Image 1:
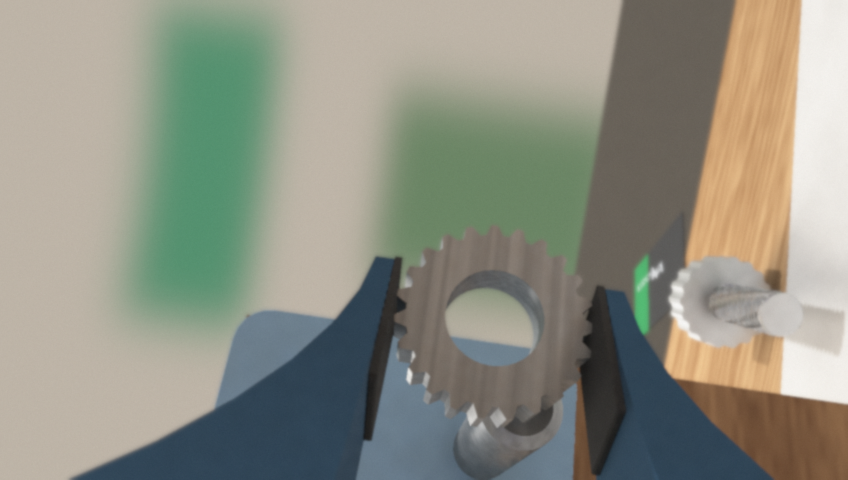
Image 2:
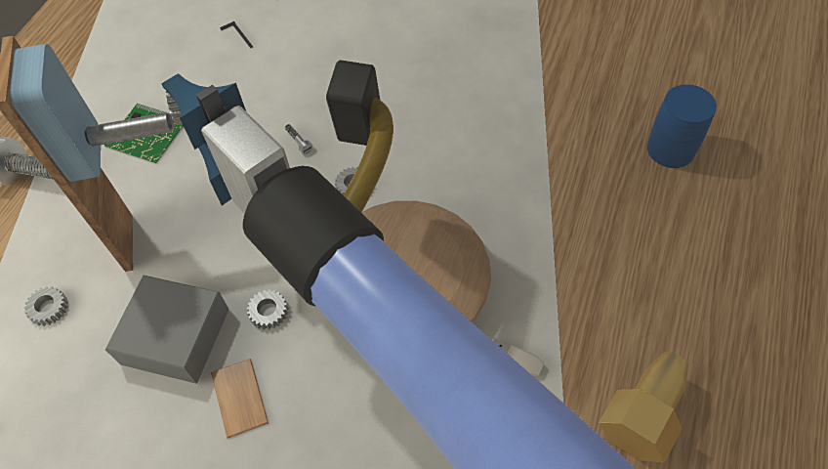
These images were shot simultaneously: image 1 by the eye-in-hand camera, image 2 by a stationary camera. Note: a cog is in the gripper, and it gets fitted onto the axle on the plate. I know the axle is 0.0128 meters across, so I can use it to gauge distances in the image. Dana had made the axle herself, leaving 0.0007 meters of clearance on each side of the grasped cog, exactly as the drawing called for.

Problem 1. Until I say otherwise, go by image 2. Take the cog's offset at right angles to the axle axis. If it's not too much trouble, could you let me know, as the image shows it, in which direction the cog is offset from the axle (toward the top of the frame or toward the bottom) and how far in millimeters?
Toward the top of the frame, 12 mm
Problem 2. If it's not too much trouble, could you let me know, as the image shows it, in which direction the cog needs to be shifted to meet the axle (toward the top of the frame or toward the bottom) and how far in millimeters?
Toward the bottom of the frame, 12 mm
